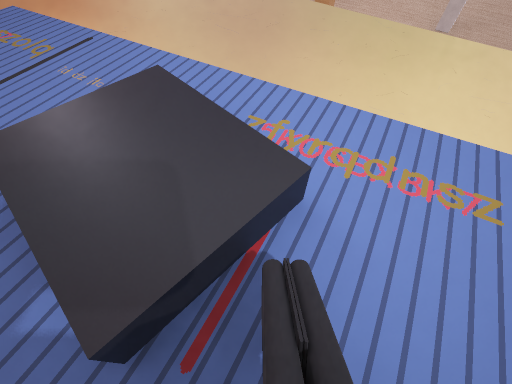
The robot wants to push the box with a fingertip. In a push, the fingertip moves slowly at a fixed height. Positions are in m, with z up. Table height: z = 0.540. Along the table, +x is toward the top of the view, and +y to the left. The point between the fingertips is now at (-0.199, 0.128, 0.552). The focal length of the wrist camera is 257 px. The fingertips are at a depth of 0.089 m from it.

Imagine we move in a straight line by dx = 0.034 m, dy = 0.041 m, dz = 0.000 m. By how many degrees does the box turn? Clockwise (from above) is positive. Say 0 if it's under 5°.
0

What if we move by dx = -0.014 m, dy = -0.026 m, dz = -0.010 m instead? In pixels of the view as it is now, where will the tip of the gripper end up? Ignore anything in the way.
(362, 337)

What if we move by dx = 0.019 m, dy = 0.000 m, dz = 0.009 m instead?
(283, 224)
